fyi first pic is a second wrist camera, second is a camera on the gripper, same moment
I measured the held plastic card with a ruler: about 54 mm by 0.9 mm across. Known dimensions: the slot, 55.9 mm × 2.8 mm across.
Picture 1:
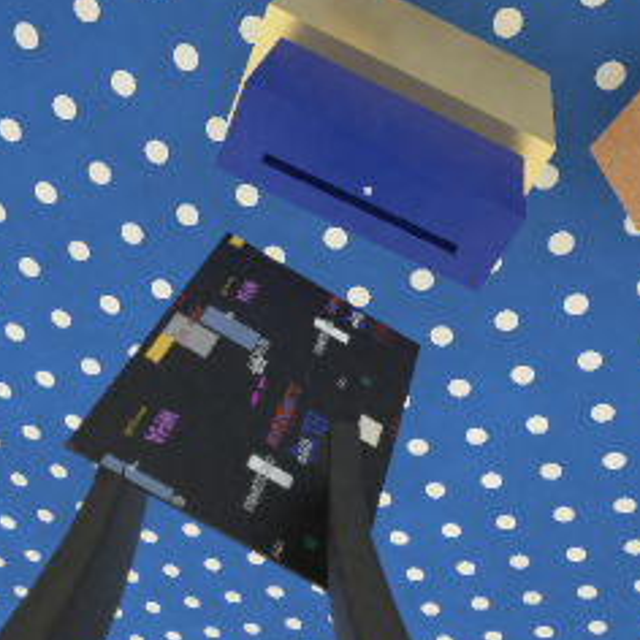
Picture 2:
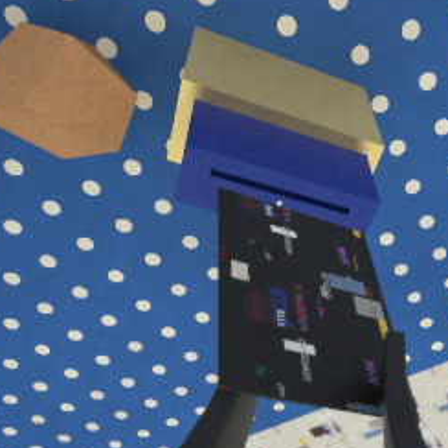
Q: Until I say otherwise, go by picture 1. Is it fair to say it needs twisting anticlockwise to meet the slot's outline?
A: Yes

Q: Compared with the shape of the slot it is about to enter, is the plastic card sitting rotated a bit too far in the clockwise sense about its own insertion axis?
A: Yes

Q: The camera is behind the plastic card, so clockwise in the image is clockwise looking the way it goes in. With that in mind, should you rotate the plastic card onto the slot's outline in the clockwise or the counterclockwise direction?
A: Rotate it in the counterclockwise direction.

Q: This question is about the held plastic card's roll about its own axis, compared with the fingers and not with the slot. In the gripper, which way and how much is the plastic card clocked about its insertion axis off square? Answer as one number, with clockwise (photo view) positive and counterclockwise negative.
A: 27°

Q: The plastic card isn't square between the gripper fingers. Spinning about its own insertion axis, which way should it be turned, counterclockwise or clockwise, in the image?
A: counterclockwise

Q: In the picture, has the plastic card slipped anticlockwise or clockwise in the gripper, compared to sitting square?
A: clockwise

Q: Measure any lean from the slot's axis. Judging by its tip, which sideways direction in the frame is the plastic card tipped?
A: Right

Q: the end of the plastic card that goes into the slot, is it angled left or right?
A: right

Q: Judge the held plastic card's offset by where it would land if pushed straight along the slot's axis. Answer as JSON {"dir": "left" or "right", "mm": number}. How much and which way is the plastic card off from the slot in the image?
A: {"dir": "left", "mm": 2}

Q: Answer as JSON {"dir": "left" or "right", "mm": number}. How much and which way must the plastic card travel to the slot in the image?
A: {"dir": "right", "mm": 2}

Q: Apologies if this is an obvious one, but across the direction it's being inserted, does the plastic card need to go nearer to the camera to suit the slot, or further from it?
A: nearer

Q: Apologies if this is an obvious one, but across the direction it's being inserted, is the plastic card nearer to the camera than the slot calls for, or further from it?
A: further

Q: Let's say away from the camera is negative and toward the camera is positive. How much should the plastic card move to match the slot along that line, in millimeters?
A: +10 mm
